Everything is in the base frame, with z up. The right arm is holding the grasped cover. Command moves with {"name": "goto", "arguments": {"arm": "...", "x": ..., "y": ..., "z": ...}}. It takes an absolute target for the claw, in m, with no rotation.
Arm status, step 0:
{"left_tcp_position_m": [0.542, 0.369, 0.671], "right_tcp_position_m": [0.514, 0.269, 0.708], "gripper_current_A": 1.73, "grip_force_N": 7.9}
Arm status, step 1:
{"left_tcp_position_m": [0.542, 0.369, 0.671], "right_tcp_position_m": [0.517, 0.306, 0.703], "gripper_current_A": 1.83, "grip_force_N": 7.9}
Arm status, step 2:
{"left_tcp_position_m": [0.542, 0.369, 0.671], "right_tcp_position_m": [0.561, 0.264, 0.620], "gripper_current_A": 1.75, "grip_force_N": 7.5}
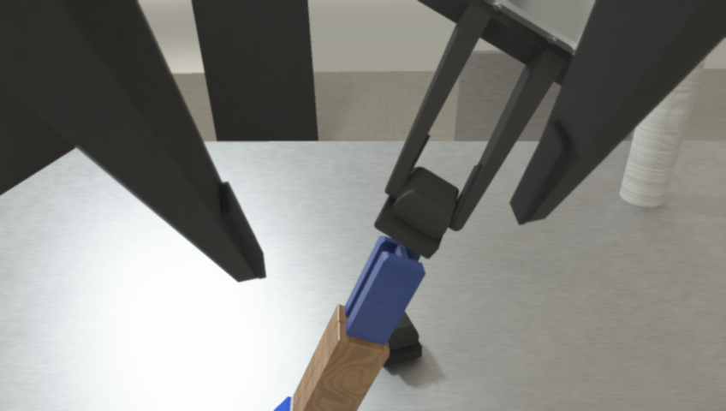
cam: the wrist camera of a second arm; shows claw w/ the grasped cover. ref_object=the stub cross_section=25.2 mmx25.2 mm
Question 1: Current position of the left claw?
[0.542, 0.369, 0.671]
